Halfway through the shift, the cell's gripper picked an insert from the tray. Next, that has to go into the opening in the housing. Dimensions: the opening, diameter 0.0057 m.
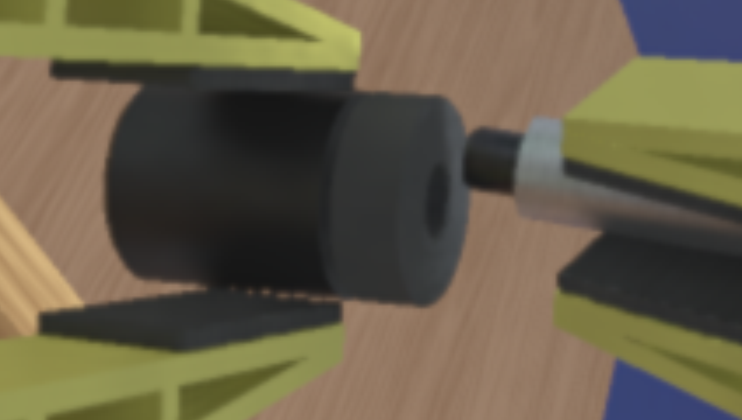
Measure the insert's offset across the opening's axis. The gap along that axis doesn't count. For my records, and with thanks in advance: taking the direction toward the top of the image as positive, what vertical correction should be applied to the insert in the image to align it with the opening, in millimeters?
-3.6 mm

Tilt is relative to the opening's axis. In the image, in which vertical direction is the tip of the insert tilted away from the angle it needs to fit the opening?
Up

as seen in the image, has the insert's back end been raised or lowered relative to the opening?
it's been lowered.

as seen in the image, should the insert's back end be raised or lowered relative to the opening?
it should be raised.

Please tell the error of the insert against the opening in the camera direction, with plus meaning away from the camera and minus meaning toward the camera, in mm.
-2.0 mm

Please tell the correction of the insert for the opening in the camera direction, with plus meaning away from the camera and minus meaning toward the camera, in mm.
+2.0 mm
